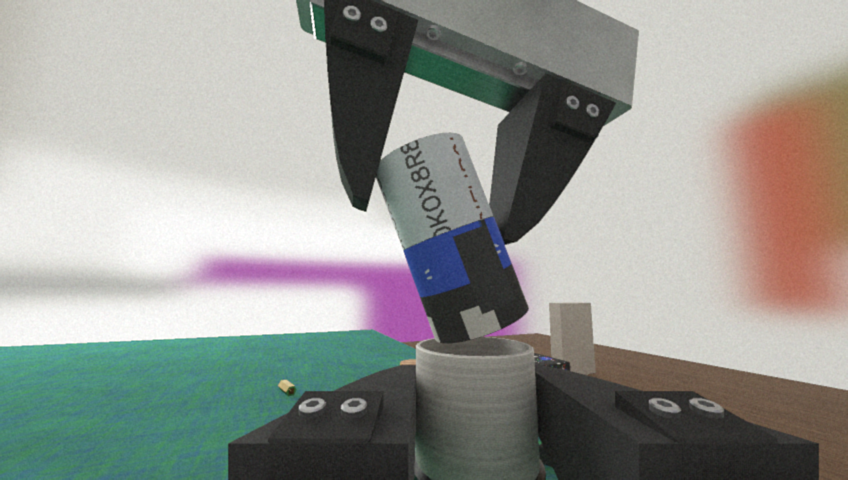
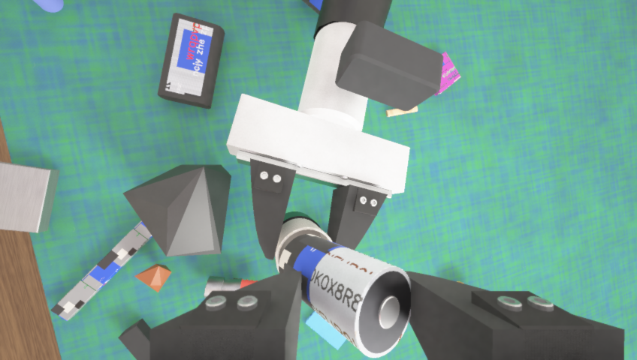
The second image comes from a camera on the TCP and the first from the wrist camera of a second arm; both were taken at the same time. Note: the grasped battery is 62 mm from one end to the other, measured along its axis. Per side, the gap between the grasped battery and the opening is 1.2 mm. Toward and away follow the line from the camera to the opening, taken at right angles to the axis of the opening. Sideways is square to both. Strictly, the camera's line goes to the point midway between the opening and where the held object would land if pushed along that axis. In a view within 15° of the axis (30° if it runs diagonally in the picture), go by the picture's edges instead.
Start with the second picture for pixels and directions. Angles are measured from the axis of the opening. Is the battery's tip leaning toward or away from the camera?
It's leaning toward the camera.

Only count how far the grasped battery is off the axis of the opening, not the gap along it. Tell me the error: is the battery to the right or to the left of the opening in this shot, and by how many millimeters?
To the left, 2.6 millimeters

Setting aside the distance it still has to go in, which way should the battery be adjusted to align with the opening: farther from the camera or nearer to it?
Farther

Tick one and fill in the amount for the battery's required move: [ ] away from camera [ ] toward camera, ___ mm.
Away from camera, 1.6 mm

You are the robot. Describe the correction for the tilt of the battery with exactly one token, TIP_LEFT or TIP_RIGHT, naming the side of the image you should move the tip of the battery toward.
TIP_RIGHT

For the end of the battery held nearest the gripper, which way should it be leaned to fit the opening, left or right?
left

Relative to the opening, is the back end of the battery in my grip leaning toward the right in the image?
Yes
